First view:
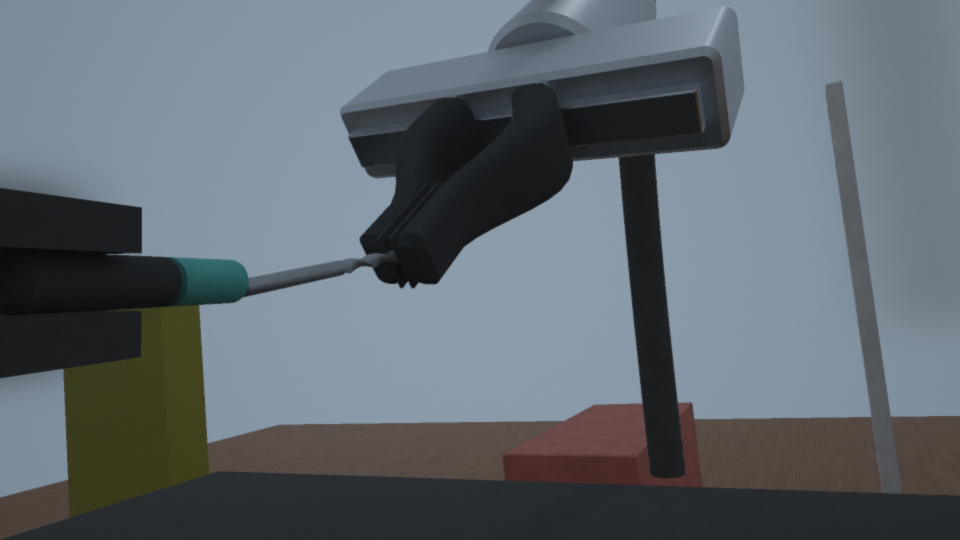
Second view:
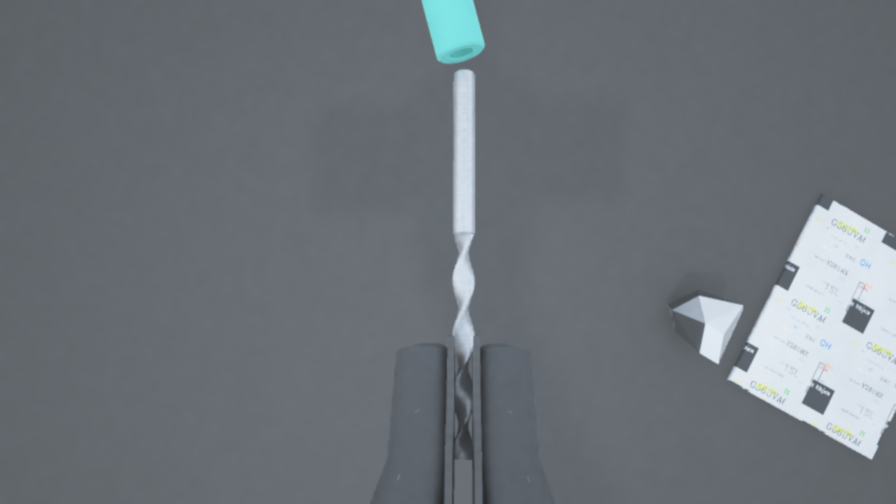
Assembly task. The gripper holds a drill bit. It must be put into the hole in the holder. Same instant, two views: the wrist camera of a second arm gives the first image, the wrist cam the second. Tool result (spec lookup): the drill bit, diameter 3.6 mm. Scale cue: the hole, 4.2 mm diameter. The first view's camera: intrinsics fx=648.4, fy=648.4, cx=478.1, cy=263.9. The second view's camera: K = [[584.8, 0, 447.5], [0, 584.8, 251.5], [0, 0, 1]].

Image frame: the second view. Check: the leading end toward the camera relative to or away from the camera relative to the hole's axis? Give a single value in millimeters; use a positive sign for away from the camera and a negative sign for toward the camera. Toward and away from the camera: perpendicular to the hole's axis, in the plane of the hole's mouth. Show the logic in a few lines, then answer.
The second view: leading end at (464, 73), hole at (461, 54)
The first view: leading end at (241, 288), hole at (231, 281)
Let g be the gap along the axis, d the offset away from the second view's camera, and s the offset to the right in the second view
s ≈ -0.4 mm
In the second view it looks 3.1 mm out along the axis: 0.95 g + 0.32 d = 3.1
In the first view it looks 1.4 mm across the axis (down is positive): 0.99 d - 0.1 s = 1.4
Solving: g = 2.8 mm, d = 1.4 mm
Answer: 1.4
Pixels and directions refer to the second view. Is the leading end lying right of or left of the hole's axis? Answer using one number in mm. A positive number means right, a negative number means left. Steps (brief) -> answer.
Leading end at (464, 73), hole at (461, 54)
Gap along the axis ≈ 2.8 mm
Pushed straight in, it lands at (460, 57)
Its miss has a component of 2.1 px left
Scale that way ≈ 5.89 px/mm
Offset = 2.1 / 5.89 = 0.4 mm
Answer: -0.4
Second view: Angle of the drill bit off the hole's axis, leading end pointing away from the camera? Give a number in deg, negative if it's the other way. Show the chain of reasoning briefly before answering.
If it were straight, the drill bit would be seen about 73° from end-on
It's seen about 63° from end-on
Its tail end leans 73 - 63 = 10° toward the camera, so its leading end points away from the camera
Answer: 10
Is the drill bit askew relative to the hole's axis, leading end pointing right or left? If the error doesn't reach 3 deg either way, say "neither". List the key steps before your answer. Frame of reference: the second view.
Leading end at (464, 73)
50 mm back along its center line: (463, 369)
If it were straight, that would be at (539, 354)
The difference has a component of 73.3 px left
At about 6.1 px/mm, that's 73.3 / 6.1 = 12.0 mm
Its tail end leans asin(12.0 / 50) = 14° that way, so its leading end points right
Answer: right
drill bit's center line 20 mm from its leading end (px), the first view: (314, 273)
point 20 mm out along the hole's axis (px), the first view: (288, 281)
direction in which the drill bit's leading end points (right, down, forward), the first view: [-0.51, 0.14, -0.85]
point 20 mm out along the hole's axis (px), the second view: (491, 167)
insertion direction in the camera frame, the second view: [-0.25, -0.97, 0.02]
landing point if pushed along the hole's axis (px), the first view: (232, 288)
